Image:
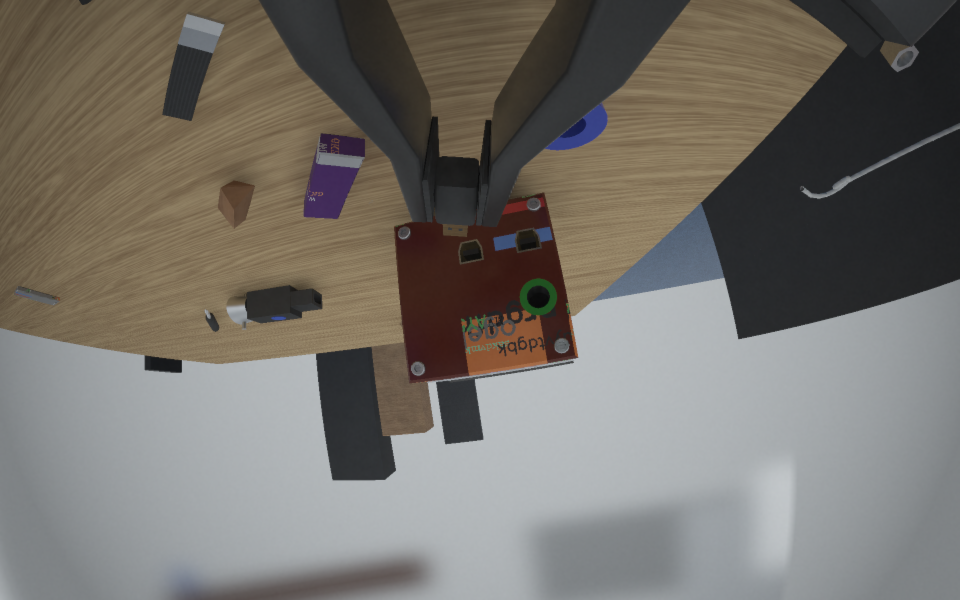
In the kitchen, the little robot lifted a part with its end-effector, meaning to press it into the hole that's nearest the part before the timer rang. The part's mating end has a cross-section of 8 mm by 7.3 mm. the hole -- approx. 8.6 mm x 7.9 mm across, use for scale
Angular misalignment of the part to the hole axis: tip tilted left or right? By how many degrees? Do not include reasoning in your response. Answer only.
15° left
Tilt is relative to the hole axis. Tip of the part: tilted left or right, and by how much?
Left by 15°
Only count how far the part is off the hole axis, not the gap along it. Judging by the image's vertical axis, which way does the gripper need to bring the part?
Down
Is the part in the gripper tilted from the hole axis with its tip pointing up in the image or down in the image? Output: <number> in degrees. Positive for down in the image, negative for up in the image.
3
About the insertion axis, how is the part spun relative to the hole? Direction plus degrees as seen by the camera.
CW 11°
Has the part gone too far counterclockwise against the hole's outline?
No
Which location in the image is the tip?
(455, 226)
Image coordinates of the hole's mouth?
(470, 251)
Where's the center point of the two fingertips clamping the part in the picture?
(456, 192)
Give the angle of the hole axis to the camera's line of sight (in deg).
22
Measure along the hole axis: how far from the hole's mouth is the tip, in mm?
23.5 mm
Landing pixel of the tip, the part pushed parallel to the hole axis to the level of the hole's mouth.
(470, 248)
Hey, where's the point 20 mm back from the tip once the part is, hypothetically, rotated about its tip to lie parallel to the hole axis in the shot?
(438, 201)
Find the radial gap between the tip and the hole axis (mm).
1.4
